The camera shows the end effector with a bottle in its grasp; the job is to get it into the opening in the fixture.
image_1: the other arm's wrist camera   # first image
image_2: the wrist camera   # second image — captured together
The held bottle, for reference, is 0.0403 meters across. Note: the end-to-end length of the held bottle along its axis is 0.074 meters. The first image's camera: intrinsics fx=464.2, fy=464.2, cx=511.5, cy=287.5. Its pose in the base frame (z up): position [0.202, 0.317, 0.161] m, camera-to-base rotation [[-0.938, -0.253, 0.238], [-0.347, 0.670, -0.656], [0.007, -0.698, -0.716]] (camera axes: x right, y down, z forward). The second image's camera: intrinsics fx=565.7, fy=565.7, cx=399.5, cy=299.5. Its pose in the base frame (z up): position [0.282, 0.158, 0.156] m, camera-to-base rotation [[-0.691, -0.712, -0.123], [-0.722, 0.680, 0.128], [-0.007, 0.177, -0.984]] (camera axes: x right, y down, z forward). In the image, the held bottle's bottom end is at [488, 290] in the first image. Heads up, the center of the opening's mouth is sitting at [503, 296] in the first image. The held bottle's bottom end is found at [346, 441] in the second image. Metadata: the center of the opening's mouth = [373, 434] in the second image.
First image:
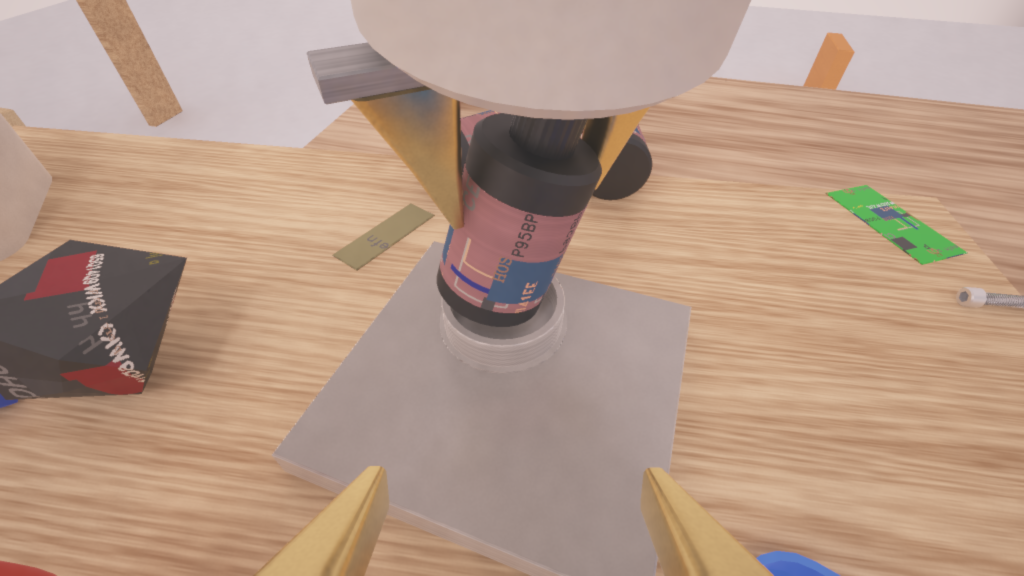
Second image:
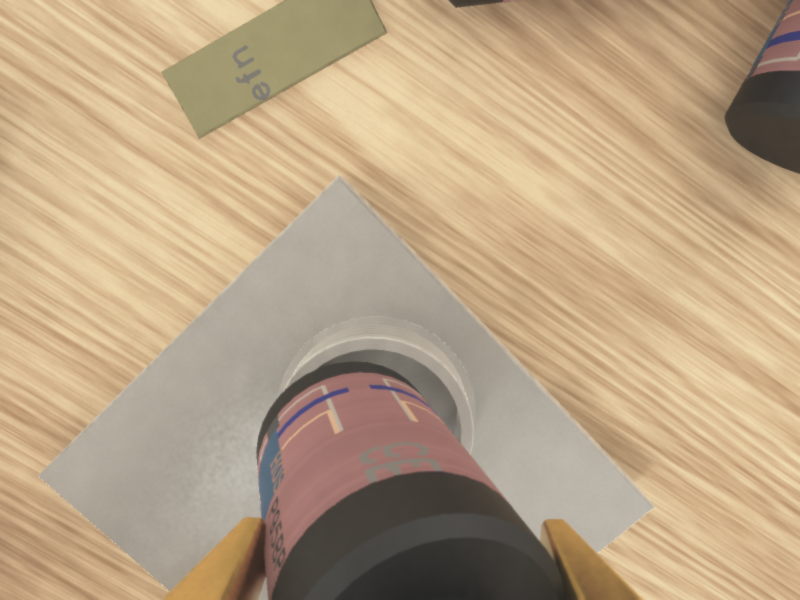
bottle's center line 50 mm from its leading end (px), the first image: [529, 176]
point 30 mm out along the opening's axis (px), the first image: [502, 237]
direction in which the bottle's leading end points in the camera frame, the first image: [-0.29, 0.72, 0.63]
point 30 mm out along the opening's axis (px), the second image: [364, 500]
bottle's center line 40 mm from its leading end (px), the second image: [392, 554]
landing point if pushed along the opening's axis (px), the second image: [348, 432]
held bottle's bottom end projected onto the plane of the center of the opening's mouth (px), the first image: [488, 300]
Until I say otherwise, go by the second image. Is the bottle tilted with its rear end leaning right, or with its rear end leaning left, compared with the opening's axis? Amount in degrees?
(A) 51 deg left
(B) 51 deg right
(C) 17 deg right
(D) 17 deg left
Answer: C
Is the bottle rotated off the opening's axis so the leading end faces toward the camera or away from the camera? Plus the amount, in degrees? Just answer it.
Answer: 0 deg
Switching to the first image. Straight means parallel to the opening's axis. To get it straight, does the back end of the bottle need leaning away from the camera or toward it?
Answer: Toward the camera
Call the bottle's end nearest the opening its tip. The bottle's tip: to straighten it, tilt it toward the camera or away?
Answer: Away, by 3°.
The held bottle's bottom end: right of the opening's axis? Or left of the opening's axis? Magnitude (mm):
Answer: left, 5.7 mm
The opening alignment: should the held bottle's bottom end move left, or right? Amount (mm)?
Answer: right, 5.7 mm
